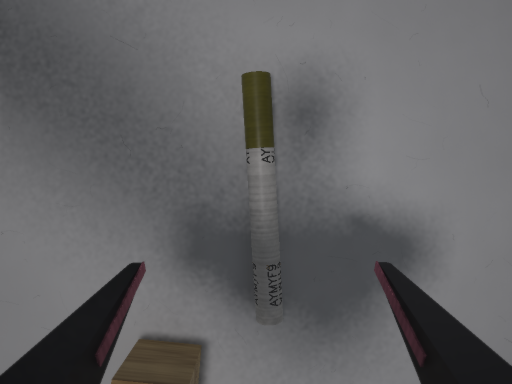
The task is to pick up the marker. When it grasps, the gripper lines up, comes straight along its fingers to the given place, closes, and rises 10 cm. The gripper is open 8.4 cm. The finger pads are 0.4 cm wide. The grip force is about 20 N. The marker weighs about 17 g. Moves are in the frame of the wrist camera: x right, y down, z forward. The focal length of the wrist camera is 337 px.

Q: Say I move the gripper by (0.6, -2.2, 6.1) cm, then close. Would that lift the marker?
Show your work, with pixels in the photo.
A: Open fingertips: (192, 202) and (346, 201)
Their height above the table: 1.5 cm
Way in: clear.
The fingers overlap it by 0.2 cm from their tips.
They meet a corner or a slope.
That's too steep for friction to hold.
Answer: No.
